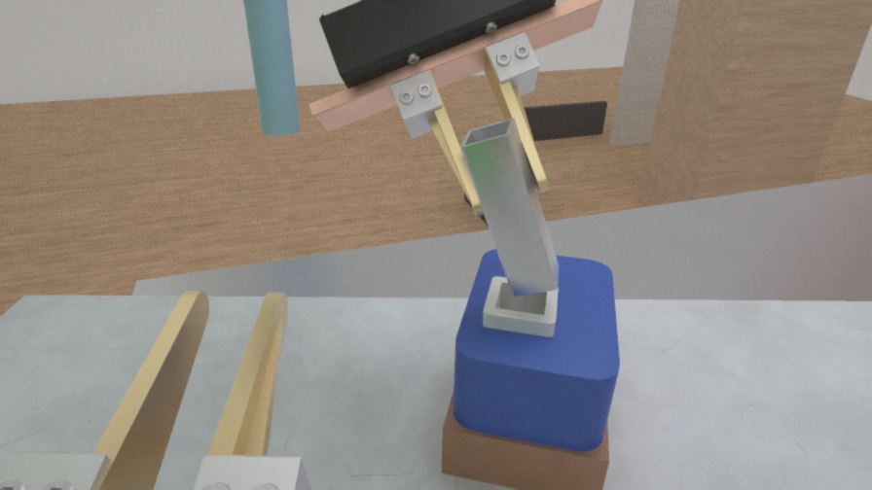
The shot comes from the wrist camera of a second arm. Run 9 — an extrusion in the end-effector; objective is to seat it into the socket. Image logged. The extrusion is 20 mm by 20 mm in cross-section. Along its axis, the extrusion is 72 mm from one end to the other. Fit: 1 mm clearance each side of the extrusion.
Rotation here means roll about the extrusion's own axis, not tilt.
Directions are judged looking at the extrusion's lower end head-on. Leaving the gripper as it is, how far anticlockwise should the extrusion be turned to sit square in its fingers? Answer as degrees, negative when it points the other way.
-21
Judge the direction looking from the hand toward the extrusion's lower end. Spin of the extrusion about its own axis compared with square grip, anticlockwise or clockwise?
clockwise
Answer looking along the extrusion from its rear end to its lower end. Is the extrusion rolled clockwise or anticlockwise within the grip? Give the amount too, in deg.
21 degrees clockwise
